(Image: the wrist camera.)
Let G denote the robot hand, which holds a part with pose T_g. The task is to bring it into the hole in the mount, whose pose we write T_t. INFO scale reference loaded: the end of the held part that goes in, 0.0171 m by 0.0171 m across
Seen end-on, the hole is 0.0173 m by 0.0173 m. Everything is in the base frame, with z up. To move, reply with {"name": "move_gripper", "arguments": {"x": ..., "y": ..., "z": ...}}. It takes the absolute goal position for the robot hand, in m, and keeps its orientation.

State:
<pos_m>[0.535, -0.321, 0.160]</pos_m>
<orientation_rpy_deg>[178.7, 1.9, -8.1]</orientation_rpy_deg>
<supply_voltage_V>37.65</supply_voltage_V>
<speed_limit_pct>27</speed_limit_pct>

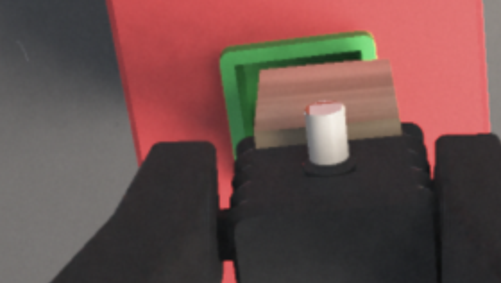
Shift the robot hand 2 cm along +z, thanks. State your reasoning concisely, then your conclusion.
Now at [0.535, -0.321, 0.160]
Move by [0.000, 0.000, 0.020]
x: 0.535 + 0.000 = 0.535
y: -0.321 + 0.000 = -0.321
z: 0.160 + 0.020 = 0.180
So: {"name": "move_gripper", "arguments": {"x": 0.535, "y": -0.321, "z": 0.180}}
